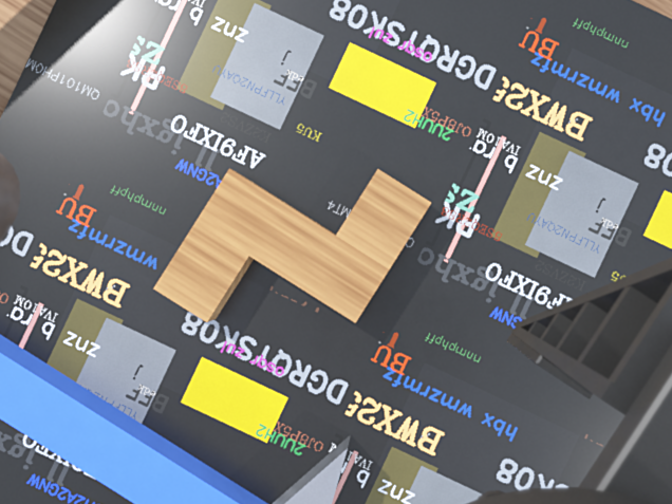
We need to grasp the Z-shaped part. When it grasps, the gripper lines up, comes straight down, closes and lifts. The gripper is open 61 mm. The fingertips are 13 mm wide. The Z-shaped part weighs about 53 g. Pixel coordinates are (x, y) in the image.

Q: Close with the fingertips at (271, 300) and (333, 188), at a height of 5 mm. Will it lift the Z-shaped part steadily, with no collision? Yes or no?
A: Yes
